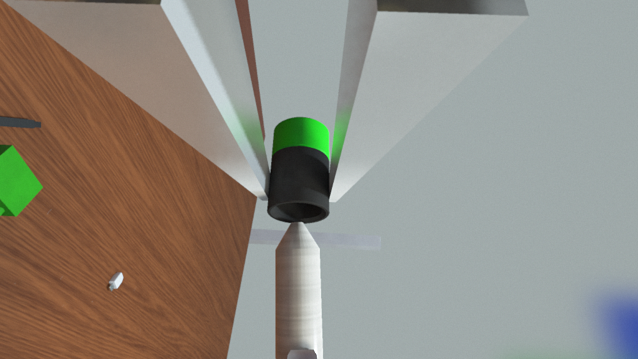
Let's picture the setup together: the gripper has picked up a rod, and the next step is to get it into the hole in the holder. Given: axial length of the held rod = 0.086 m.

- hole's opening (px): [298, 213]
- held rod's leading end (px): [296, 222]
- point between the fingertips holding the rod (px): [302, 349]
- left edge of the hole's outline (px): [274, 212]
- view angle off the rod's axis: 84 degrees
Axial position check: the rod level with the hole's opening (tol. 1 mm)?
yes
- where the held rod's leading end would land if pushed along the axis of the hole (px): [297, 221]
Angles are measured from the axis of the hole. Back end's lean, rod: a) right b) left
a
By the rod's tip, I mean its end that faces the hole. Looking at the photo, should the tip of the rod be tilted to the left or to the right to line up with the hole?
To the right.
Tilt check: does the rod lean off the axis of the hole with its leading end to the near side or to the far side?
near side
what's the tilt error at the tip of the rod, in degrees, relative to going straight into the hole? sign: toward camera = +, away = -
+14°
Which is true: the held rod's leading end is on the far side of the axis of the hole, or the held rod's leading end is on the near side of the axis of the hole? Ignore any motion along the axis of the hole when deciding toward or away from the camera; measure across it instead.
far side
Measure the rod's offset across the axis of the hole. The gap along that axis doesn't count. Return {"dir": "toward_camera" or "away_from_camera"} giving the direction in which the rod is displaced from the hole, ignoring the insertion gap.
{"dir": "away_from_camera"}
